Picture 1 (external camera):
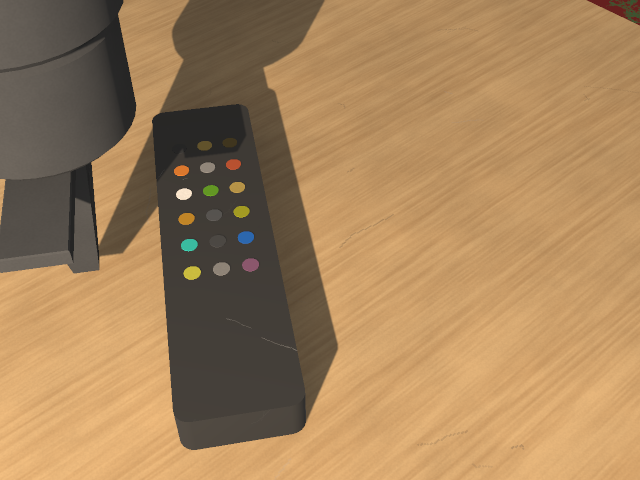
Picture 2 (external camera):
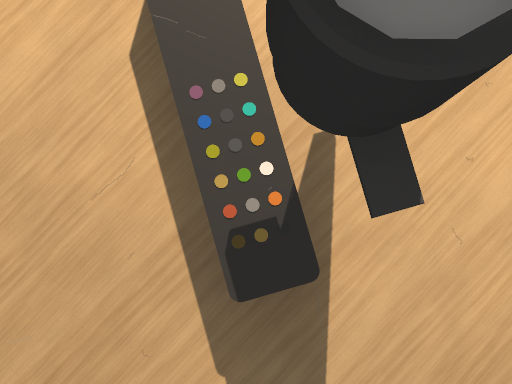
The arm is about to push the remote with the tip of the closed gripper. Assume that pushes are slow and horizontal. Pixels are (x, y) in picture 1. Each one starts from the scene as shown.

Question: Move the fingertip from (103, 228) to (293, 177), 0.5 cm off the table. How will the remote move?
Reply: It slides, and turns clockwise by about 40° (seen from above).

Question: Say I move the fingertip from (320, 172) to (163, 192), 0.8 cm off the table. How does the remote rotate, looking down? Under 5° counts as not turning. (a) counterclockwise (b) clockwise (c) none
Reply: a

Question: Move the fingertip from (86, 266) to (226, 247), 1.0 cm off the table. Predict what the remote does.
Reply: It slides along with almost no turn.

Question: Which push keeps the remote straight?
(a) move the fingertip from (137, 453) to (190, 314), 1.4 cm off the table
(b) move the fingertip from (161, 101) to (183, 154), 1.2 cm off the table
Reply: (b)

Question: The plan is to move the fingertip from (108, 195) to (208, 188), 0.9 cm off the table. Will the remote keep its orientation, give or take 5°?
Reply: No
